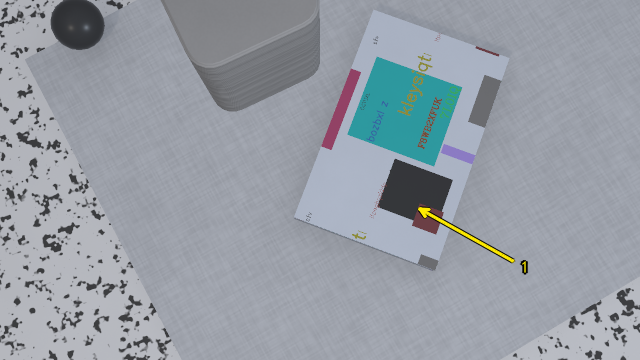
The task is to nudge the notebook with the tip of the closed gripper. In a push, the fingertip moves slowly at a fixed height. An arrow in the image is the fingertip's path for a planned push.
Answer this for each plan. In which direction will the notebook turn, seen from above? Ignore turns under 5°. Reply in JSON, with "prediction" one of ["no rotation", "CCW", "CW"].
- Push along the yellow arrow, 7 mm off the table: {"prediction": "CW"}
